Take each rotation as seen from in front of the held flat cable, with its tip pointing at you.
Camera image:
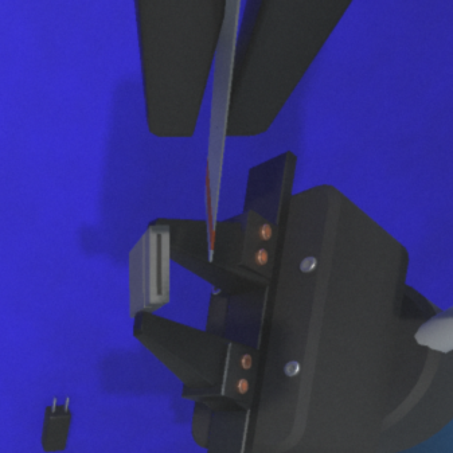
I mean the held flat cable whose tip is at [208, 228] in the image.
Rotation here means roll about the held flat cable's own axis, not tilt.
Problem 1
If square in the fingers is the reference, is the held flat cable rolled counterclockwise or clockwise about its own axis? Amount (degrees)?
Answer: 1° clockwise
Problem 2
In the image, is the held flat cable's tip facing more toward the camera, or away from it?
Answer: away
